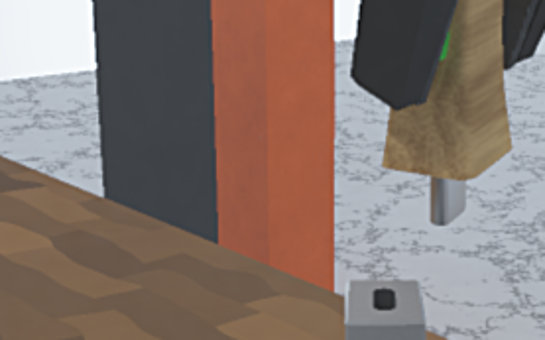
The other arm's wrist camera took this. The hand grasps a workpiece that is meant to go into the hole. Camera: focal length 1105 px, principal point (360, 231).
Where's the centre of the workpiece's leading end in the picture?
(448, 216)

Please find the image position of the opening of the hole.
(384, 299)

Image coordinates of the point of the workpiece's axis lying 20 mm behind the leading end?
(448, 61)

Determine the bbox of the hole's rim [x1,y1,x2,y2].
[372, 288, 396, 310]

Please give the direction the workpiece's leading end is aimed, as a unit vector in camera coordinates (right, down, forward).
[0.03, 0.92, 0.39]

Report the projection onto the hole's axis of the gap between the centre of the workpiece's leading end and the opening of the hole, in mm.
8.1 mm

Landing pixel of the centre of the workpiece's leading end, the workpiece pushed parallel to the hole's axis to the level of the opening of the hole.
(446, 275)

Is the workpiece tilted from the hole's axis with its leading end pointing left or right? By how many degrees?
right, 1°

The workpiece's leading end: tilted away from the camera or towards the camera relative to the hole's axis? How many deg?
away, 5°

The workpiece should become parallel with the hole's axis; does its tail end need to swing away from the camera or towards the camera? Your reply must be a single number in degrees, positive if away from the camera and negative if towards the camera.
5

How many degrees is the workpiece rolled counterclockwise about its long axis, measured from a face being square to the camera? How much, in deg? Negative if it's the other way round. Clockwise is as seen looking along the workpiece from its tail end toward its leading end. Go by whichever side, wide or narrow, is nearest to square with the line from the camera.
-25

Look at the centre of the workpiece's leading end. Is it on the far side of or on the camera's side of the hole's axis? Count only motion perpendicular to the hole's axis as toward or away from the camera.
far side

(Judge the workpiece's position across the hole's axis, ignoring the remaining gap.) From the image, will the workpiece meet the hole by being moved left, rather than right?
Yes

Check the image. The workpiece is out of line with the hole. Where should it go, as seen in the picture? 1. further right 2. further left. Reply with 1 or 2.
2

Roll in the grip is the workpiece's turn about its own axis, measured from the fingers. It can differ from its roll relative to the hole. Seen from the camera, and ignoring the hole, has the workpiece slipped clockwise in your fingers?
No

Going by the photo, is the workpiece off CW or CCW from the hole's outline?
It's off 29° CW.

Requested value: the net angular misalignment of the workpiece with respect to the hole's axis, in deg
5°
